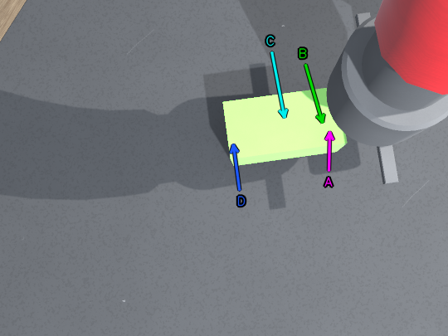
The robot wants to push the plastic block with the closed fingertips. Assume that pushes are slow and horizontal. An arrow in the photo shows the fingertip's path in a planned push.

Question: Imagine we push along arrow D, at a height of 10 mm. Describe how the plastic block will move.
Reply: It slides, and turns clockwise by about 25° (seen from above).
